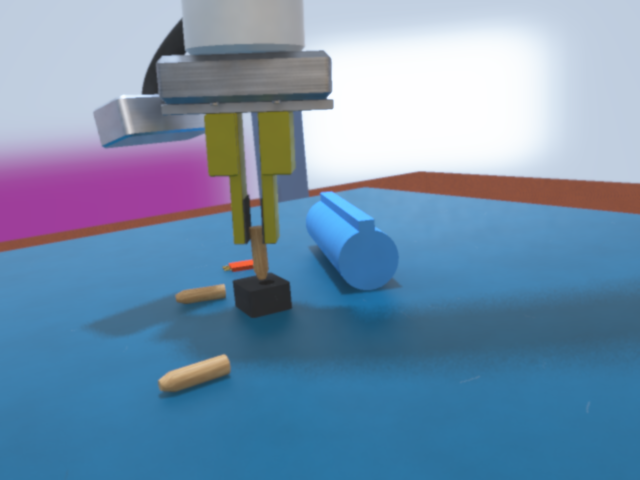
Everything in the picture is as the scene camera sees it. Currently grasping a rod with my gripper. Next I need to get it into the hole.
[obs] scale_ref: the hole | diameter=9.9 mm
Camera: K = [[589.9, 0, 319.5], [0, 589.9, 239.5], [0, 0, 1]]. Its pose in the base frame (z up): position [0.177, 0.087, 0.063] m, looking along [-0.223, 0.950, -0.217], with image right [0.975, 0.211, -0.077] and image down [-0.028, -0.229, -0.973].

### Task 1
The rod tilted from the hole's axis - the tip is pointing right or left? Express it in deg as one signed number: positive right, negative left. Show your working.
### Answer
Tip at (262, 278)
30 mm back along its center line: (257, 230)
If it were straight, that would be at (257, 230)
The difference has a component of 0.0 px right
At about 1.68 px/mm, that's 0.0 / 1.68 = 0.0 mm
Its back end leans asin(0.0 / 30) = 0° that way
Answer: 0
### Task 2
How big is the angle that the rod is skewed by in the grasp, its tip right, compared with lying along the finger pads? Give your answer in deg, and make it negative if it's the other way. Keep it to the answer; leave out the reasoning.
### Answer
3
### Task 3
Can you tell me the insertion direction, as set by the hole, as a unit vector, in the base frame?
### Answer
[0.00, 0.00, -1.00]
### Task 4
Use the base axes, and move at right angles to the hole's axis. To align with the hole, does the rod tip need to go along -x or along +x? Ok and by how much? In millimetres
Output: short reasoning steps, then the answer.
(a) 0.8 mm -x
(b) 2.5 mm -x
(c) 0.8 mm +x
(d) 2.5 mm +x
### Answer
Move right ≈ 2.5 mm, along [0.95, 0.33, 0.00]
Move farther from the camera ≈ -0.3 mm, along [-0.33, 0.95, 0.00]
x: 2.5 × 0.95 + -0.3 × -0.33 = 2.5 mm
Answer: d
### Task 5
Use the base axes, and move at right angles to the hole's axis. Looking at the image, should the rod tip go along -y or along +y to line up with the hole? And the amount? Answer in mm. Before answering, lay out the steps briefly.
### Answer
Move right ≈ 2.5 mm, along [0.95, 0.33, 0.00]
Move farther from the camera ≈ -0.3 mm, along [-0.33, 0.95, 0.00]
y: 2.5 × 0.33 + -0.3 × 0.95 = 0.5 mm
Answer: 0.5 mm +y
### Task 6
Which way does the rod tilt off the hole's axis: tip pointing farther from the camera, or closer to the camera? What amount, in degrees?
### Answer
0°
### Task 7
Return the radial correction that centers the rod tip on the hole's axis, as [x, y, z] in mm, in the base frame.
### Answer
[2.5, 0.5, 0.0]
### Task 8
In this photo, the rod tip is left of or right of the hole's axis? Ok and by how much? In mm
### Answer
2.5 mm left
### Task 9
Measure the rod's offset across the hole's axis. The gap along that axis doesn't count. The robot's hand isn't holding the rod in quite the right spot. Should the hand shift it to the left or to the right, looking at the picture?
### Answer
It should shift it to the right.
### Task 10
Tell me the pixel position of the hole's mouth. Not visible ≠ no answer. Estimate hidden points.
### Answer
(266, 282)
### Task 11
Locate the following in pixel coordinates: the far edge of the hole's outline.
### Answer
(266, 280)
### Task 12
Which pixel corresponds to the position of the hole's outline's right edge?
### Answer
(274, 281)
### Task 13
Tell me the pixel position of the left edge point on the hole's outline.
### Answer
(258, 283)
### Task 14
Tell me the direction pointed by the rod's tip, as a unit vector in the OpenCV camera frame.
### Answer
[0.08, 0.97, 0.22]
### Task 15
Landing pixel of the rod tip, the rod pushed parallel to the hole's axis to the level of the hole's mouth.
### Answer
(262, 282)
